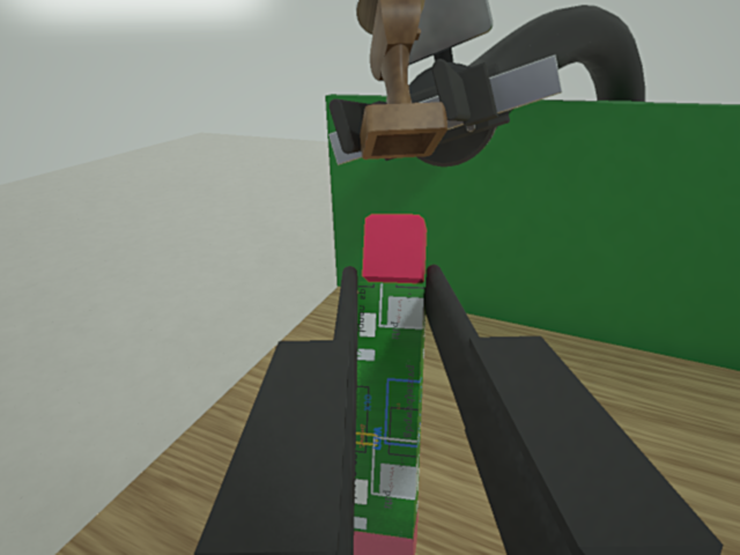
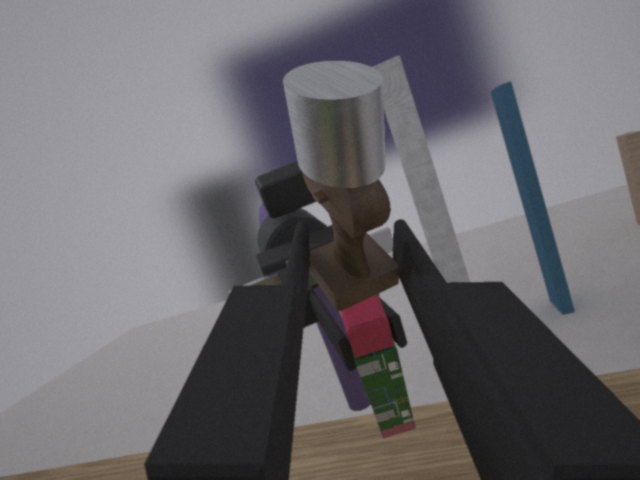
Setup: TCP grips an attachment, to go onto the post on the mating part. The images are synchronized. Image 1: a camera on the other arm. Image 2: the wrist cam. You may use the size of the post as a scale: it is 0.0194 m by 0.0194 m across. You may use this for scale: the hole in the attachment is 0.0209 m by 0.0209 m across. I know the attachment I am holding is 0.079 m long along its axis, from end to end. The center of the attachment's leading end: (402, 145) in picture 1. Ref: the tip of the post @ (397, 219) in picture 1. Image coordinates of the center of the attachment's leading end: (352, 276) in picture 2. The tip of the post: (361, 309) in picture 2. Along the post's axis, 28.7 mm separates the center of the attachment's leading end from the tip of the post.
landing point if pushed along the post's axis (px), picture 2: (365, 318)
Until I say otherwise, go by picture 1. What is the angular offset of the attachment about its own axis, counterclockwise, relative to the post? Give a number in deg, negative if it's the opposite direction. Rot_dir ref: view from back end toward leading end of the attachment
+15
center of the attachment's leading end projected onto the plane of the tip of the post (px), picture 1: (398, 222)
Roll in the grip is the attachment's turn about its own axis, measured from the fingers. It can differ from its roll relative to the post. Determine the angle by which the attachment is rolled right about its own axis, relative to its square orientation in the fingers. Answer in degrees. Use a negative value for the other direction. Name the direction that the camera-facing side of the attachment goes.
+26
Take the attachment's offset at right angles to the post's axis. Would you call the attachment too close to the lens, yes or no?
No
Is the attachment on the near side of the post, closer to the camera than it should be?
No
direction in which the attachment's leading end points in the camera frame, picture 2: [0.14, 0.76, 0.63]
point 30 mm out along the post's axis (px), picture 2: (347, 265)
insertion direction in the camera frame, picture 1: [-0.05, 1.00, -0.06]
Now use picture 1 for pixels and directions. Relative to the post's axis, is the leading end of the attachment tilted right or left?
right
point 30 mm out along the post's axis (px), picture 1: (401, 135)
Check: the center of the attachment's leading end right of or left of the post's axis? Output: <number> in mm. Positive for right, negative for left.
0
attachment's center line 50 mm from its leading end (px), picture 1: (390, 15)
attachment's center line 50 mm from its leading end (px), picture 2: (340, 168)
